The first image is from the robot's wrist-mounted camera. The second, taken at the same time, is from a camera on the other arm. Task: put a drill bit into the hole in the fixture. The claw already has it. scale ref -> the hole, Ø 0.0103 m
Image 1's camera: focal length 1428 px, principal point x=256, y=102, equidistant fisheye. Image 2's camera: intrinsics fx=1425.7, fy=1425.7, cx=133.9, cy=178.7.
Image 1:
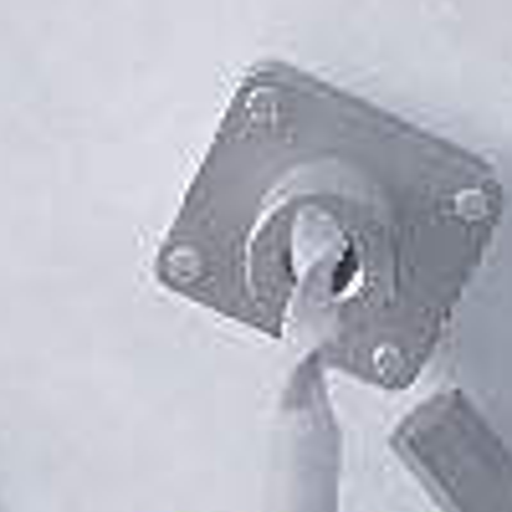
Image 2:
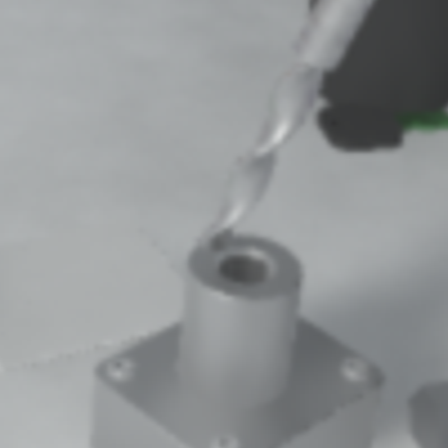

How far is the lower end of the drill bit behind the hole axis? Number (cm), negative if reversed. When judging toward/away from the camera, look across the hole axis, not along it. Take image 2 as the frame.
0.19
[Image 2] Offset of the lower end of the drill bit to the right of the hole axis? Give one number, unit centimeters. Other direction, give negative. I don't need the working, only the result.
-0.69
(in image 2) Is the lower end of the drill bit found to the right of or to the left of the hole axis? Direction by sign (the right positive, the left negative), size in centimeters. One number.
-0.69
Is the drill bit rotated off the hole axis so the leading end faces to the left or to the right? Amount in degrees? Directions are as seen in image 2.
left, 18°
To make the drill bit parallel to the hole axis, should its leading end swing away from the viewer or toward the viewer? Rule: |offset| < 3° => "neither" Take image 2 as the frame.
toward
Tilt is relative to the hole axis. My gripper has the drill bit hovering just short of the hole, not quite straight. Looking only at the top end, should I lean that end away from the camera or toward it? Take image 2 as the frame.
Away from the camera.
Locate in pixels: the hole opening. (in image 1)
x=322, y=265
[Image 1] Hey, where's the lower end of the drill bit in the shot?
x=322, y=222
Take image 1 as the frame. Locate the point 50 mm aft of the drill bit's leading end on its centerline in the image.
x=304, y=448
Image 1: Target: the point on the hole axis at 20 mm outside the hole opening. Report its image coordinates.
x=319, y=302
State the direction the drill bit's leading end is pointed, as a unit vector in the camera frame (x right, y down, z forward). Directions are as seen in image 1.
[0.08, -0.45, 0.89]
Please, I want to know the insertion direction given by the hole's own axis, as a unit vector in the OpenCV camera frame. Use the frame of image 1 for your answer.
[0.07, -0.13, 0.99]
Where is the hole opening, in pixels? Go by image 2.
x=245, y=265
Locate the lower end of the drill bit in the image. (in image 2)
x=212, y=243
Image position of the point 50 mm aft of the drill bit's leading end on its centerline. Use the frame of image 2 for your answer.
x=320, y=44
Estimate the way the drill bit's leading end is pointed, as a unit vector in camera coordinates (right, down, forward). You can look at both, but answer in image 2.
[-0.35, 0.72, 0.60]
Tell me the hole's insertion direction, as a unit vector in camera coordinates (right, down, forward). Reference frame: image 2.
[-0.05, 0.85, 0.52]
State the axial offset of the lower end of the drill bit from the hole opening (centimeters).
0.30 cm
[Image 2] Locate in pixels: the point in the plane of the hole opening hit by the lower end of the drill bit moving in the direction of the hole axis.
x=210, y=256
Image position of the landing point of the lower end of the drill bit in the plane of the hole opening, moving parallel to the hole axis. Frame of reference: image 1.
x=322, y=218
